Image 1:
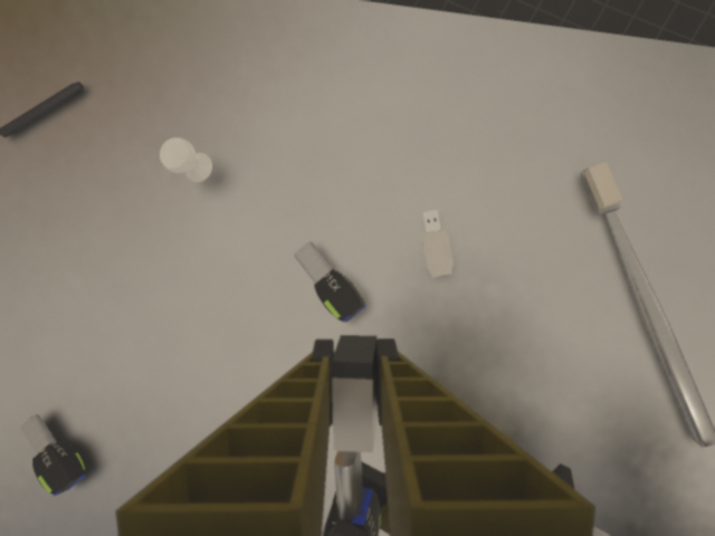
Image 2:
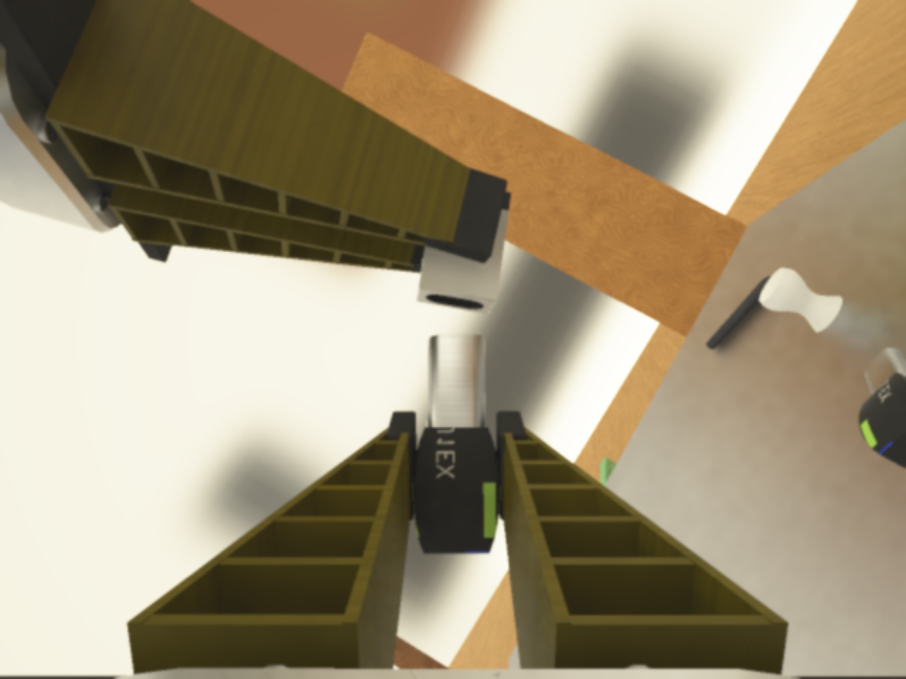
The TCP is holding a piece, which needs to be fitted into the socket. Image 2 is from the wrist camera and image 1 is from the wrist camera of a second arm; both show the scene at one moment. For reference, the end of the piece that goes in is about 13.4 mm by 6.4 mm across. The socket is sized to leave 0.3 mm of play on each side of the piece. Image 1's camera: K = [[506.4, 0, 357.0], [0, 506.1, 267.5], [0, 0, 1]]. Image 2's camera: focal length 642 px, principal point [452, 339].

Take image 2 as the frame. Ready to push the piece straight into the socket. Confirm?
Not yet. Tilt the piece's back end 8 deg left, pivoting on its tip. Twist it 7 deg clockwise, as seen from its back end. Shift the piece 1.6 mm left and 3.3 mm to the near side. Then push it straight in.
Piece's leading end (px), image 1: [347, 451]
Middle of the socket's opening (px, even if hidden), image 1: [356, 433]
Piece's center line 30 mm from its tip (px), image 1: [351, 521]
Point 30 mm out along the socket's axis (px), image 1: [358, 517]
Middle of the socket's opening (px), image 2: [454, 302]
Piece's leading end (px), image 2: [456, 337]
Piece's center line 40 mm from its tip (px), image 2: [456, 512]
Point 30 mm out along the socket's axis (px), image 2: [435, 428]
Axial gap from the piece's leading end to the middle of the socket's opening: 7.7 mm
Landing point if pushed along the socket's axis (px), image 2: [460, 307]
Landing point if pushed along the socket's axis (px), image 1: [346, 429]
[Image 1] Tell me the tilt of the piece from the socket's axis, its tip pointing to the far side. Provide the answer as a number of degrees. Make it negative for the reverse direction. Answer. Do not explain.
-8
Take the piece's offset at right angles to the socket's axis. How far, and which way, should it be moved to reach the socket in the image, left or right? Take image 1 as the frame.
2.9 mm right
